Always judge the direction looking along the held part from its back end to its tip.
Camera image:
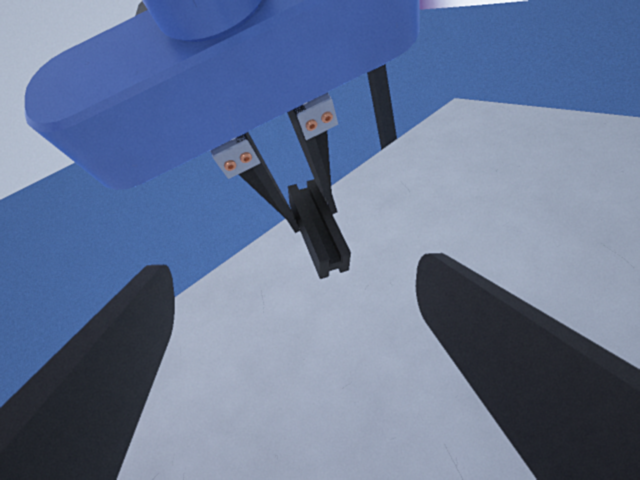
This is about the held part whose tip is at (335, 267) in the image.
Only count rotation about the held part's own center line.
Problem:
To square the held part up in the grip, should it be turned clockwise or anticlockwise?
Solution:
Clockwise
